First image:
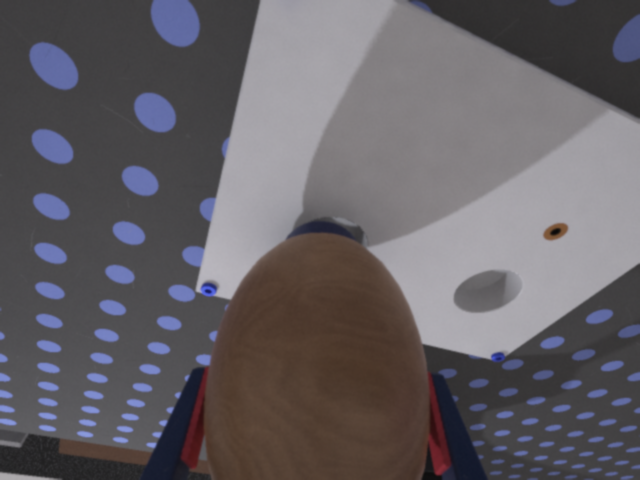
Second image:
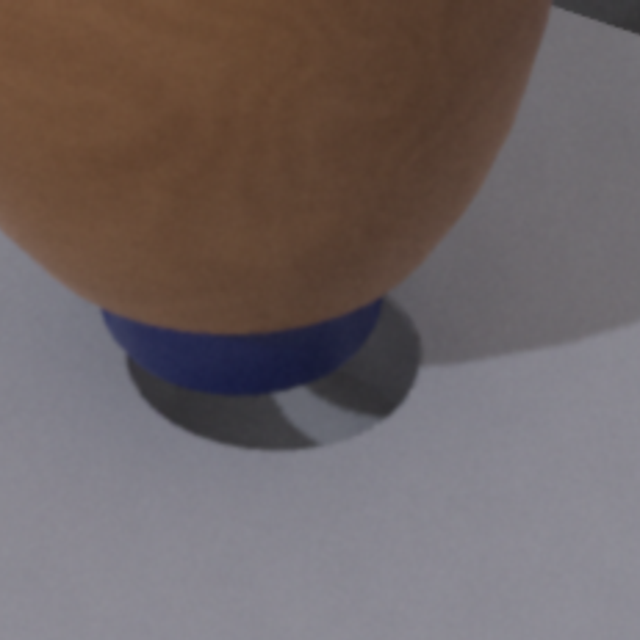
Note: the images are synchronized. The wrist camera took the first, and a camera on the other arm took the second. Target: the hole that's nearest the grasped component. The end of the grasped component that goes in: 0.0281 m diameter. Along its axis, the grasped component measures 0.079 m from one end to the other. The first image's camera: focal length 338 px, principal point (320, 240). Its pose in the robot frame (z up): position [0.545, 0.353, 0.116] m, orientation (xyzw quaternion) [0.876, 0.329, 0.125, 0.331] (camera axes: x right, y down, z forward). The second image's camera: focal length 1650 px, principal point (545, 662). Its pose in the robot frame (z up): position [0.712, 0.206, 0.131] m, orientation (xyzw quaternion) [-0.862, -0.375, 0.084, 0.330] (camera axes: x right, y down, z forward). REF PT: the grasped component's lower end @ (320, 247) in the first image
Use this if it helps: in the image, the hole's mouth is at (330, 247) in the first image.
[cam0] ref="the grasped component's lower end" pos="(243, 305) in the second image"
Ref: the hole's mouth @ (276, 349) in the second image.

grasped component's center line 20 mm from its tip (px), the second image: (230, 136)
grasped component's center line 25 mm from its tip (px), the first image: (319, 301)
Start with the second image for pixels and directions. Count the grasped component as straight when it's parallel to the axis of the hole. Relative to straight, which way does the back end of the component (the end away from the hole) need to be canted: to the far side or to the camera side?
Far side
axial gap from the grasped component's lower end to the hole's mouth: 3.1 mm
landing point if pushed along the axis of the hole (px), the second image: (244, 329)
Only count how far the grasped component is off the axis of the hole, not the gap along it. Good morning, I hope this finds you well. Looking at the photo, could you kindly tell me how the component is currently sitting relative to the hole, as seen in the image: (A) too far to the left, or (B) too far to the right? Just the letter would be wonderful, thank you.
A
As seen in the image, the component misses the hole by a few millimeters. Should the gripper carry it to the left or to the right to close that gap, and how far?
To the right, 3.1 mm
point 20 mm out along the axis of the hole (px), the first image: (331, 286)
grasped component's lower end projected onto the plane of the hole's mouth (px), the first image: (320, 242)
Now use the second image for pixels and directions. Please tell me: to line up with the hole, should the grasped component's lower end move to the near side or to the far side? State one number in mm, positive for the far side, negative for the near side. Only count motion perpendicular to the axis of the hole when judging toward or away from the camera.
-3.2
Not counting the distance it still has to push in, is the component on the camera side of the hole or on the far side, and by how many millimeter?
On the far side, 3.2 mm.
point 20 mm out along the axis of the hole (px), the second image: (271, 182)
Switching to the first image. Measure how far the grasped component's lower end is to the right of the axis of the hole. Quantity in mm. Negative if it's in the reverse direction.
-3.6
